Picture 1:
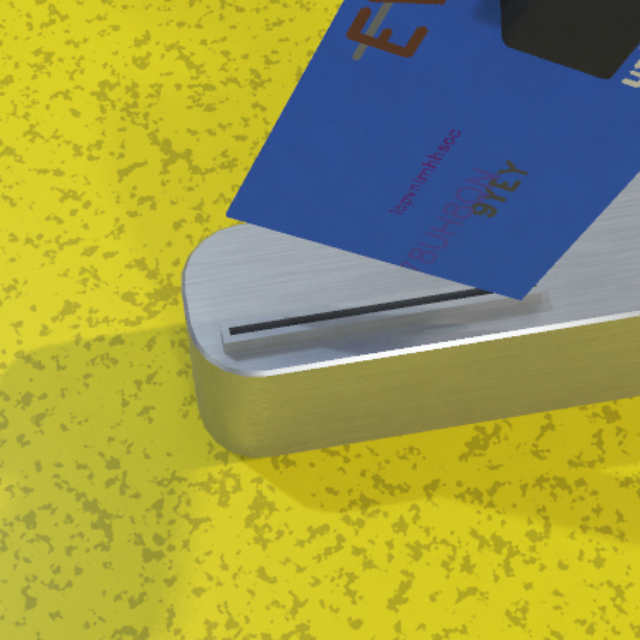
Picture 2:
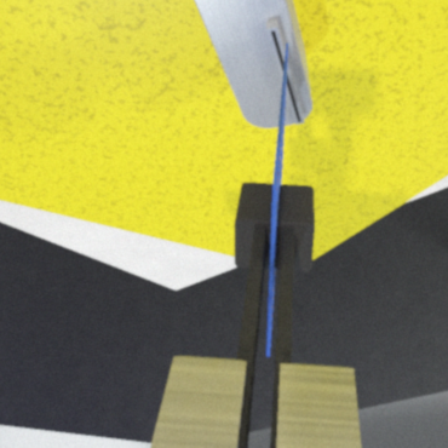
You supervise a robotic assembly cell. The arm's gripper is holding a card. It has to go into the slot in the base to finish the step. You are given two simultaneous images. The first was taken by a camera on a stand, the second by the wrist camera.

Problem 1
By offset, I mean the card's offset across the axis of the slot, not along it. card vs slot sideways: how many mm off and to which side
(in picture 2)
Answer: 2.3 mm, left

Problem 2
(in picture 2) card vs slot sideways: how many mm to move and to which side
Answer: 2.3 mm, right

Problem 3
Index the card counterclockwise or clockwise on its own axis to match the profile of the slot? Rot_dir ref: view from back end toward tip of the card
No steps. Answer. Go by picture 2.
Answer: Counterclockwise

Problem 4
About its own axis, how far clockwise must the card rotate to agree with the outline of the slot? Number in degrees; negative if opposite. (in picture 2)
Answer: -14

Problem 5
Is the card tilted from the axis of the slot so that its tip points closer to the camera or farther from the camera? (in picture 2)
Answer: Farther

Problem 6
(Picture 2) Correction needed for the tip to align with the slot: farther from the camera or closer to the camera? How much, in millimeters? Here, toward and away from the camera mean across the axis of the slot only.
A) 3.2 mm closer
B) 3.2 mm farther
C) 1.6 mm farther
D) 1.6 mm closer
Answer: D

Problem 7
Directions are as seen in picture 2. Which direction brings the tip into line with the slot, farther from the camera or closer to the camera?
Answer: Closer
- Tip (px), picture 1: [377, 258]
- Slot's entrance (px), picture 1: [383, 307]
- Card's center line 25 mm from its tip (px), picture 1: [444, 166]
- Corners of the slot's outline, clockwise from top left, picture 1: [233, 327], [529, 279], [532, 287], [234, 334]
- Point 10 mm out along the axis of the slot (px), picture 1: [387, 277]
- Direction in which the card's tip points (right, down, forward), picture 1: [-0.35, 0.47, 0.81]
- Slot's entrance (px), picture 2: [287, 80]
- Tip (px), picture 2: [284, 107]
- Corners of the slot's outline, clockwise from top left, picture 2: [271, 32], [275, 32], [301, 120], [297, 121]
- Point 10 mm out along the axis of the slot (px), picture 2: [289, 99]
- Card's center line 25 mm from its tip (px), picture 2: [281, 141]
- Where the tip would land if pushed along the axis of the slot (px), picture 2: [282, 84]
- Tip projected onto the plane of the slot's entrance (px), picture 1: [373, 295]
